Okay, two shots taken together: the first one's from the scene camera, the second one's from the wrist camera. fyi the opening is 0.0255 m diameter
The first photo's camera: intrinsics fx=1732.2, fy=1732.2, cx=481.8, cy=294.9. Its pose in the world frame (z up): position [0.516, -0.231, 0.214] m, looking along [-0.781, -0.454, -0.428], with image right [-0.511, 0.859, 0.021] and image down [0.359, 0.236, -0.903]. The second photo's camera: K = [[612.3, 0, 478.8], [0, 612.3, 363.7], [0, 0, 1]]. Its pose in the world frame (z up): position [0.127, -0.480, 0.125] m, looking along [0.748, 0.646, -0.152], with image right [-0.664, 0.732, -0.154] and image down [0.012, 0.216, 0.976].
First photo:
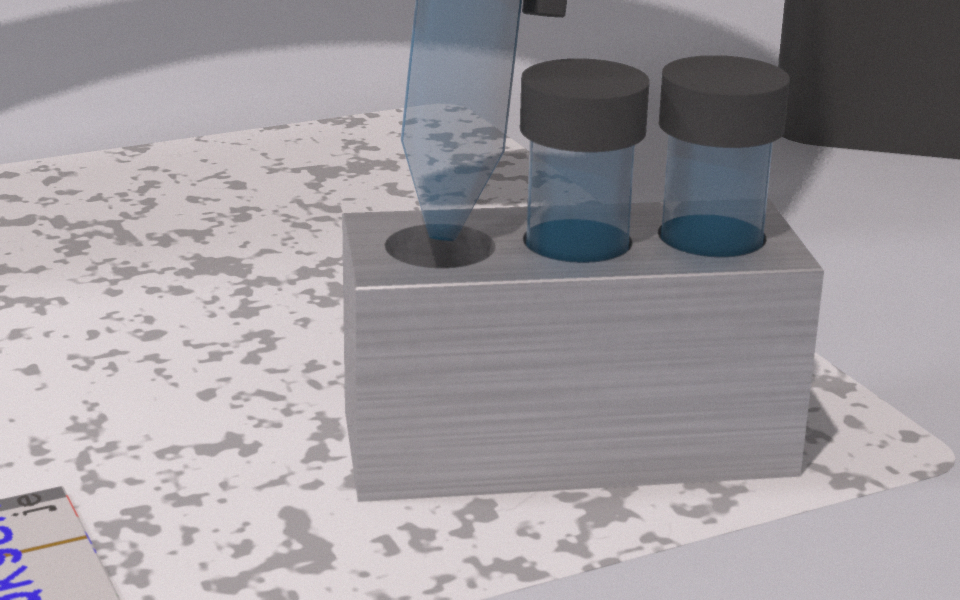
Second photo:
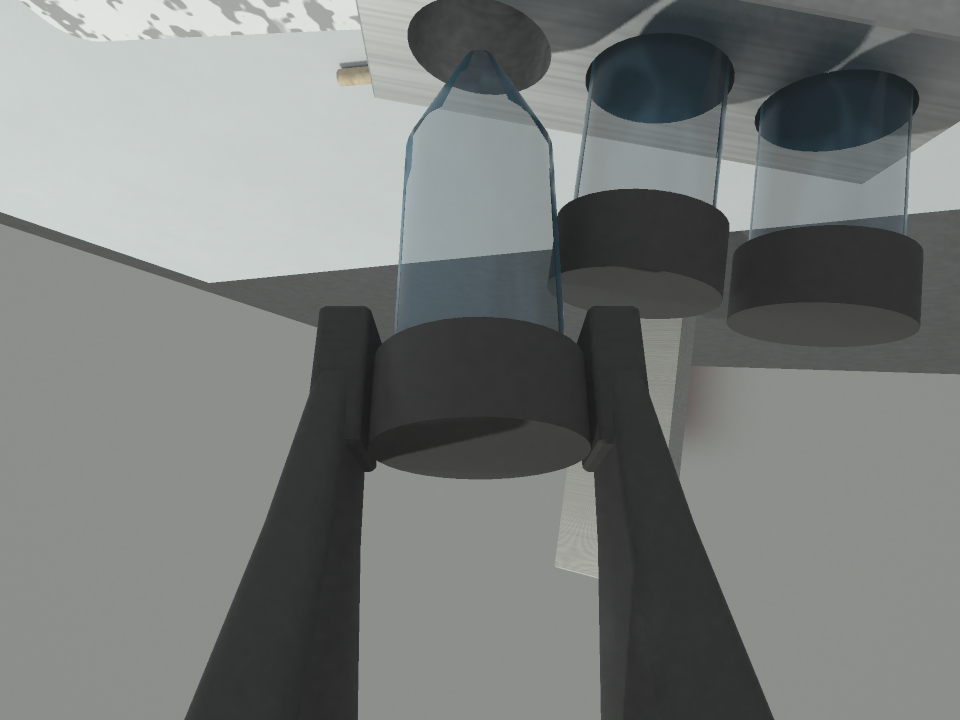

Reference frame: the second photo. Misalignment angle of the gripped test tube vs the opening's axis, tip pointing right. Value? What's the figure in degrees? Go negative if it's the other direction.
-7

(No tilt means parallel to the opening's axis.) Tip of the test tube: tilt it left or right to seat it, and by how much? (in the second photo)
Right by 7°

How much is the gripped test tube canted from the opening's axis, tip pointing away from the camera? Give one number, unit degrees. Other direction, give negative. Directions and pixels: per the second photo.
16

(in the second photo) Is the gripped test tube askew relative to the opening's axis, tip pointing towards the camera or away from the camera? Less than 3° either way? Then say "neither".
away

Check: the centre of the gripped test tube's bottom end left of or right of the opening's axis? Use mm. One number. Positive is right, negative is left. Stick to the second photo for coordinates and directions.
0.4
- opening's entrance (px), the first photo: (440, 245)
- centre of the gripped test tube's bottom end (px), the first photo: (442, 238)
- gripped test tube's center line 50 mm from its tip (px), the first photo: (466, 18)
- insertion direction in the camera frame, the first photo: [-0.02, 0.90, 0.43]
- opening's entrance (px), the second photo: (479, 50)
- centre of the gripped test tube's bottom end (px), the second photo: (479, 64)
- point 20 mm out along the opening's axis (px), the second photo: (461, 156)
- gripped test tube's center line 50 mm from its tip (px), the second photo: (479, 313)
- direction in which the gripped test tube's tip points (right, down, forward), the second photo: [0.00, -0.91, 0.41]
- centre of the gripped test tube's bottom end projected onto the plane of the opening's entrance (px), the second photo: (481, 54)
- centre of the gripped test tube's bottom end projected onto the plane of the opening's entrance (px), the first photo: (442, 246)
